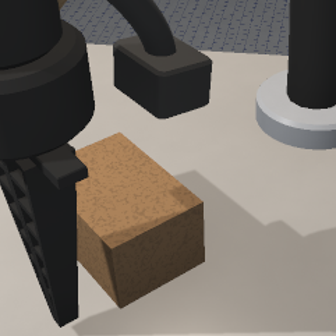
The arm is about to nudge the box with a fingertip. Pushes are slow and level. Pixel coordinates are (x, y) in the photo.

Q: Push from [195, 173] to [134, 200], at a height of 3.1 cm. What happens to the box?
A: It slides along with almost no turn.
